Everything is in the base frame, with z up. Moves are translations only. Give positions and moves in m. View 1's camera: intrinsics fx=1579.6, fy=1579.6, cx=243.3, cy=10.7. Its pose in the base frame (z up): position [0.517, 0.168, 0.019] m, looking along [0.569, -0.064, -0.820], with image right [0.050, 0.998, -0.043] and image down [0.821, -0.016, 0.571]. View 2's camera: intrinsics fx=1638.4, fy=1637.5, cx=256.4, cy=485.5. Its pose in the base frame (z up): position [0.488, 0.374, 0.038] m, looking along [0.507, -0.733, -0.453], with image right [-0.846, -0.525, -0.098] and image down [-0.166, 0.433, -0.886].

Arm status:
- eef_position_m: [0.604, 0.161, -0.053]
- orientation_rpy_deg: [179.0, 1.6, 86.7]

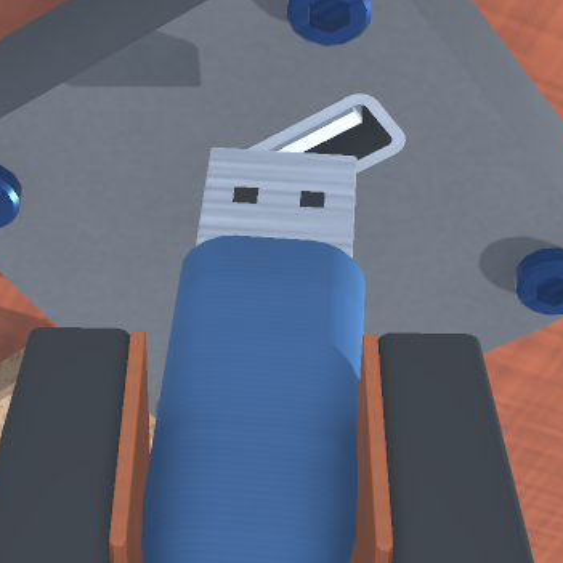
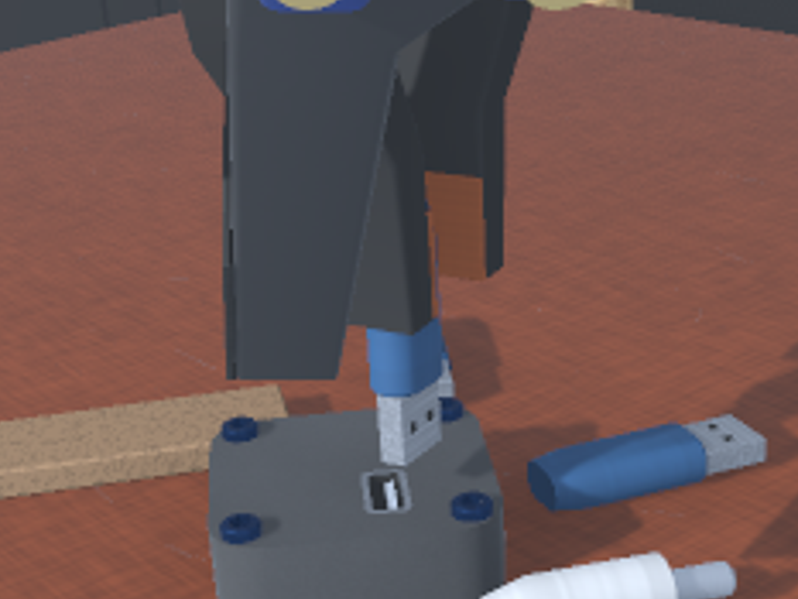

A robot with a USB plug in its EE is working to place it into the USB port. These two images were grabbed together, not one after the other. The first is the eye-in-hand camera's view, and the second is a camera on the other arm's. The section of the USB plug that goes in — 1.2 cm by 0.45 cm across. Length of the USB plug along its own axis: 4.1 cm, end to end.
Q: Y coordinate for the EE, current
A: 0.161 m
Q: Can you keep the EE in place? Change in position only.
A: [0.000, 0.000, 0.000]
